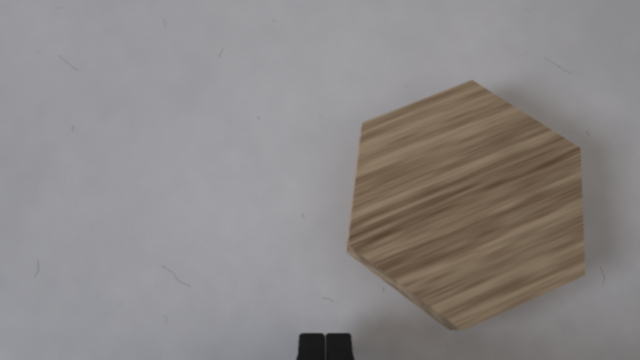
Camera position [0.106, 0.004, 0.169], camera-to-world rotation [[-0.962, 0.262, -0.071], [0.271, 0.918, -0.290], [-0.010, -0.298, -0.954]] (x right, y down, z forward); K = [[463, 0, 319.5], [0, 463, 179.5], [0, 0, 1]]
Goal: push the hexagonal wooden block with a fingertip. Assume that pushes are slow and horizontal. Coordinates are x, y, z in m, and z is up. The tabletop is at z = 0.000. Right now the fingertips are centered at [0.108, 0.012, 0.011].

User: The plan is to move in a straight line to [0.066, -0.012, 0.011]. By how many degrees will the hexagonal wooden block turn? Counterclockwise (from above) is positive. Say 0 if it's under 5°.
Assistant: 0

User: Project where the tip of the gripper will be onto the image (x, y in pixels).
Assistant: [424, 245]

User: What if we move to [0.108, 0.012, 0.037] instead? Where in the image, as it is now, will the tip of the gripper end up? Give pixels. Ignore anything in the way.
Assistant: [325, 356]

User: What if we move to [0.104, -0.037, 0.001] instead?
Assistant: [299, 213]

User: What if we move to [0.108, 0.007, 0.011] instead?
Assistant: [321, 335]
